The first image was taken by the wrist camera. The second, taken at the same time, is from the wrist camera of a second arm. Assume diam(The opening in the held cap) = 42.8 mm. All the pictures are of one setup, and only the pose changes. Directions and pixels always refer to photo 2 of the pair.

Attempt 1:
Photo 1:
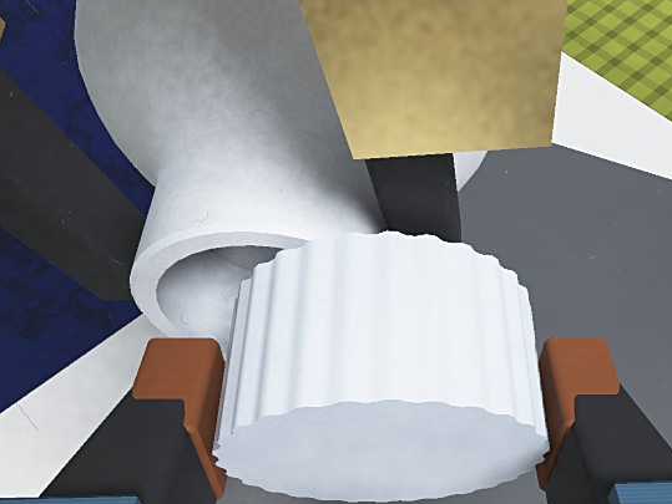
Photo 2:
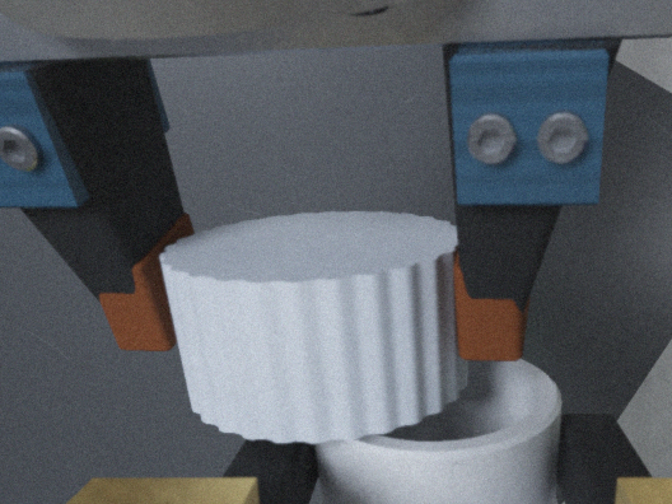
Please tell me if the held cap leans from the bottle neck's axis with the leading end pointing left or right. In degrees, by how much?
0.6° right

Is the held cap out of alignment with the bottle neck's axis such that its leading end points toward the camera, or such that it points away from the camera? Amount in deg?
2.0° toward
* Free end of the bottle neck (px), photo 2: (435, 391)
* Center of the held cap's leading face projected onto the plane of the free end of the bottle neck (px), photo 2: (331, 385)

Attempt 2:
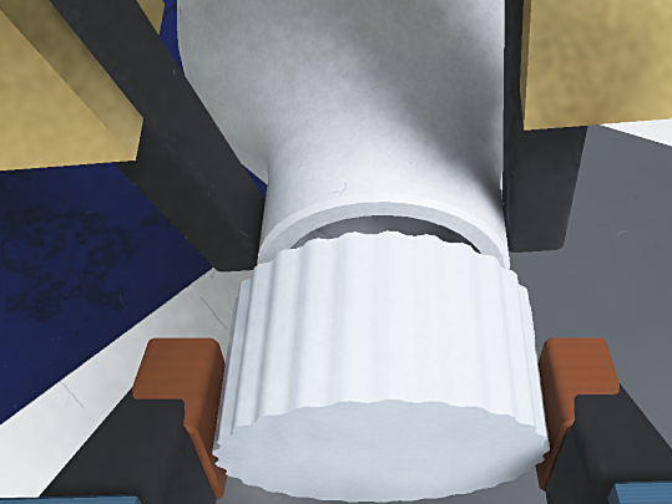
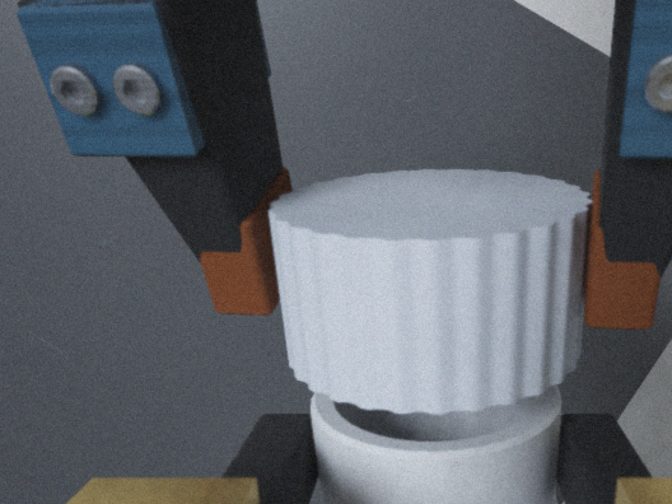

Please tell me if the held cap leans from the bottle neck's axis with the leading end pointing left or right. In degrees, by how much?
0.0°

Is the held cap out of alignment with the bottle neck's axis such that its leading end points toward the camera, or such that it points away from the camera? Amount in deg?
0.0°
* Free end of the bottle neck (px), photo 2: (435, 391)
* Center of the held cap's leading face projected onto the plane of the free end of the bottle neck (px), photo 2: (435, 391)

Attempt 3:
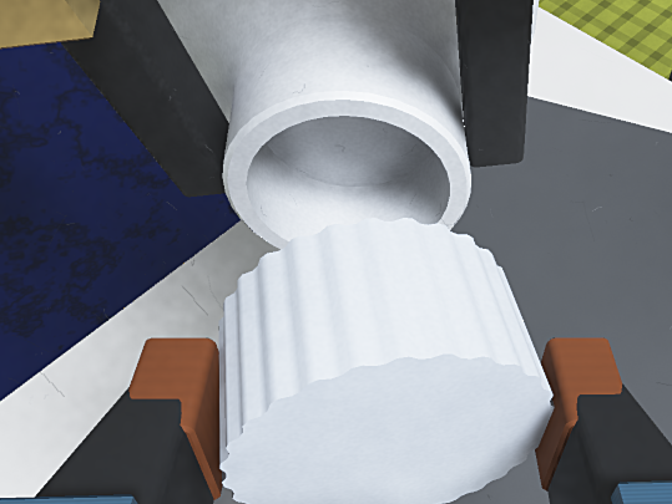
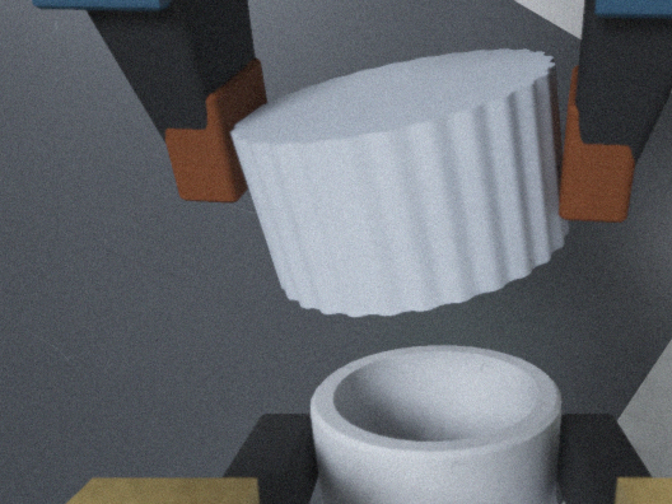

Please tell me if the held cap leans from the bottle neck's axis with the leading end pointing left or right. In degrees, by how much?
9.3° right

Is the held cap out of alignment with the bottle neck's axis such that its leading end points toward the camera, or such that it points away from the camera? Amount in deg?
5.7° away
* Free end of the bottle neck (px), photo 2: (435, 391)
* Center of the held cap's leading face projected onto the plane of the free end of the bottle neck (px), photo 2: (426, 372)

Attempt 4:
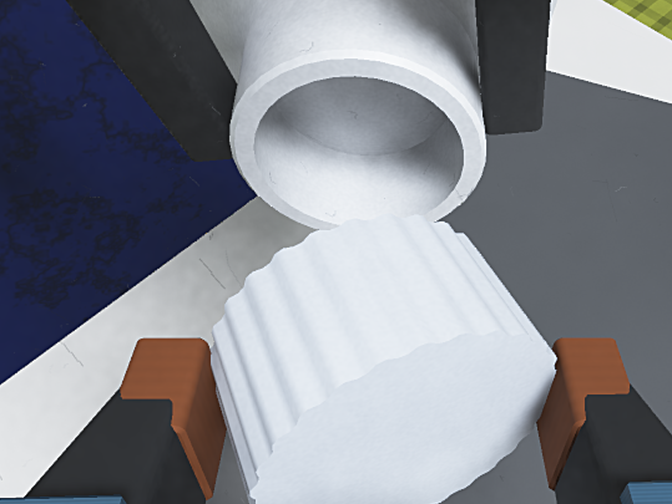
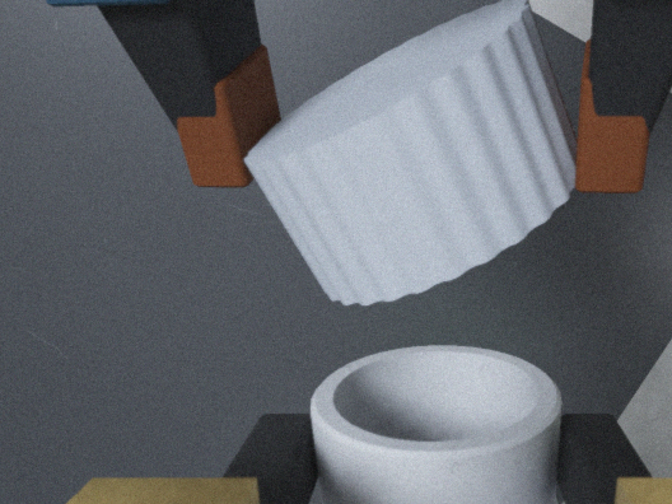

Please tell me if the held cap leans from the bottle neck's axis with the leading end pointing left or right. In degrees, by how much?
24.3° right

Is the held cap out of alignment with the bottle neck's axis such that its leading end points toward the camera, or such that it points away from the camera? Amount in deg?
6.5° away
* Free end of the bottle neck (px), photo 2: (435, 391)
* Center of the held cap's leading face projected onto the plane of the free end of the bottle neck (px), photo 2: (450, 362)
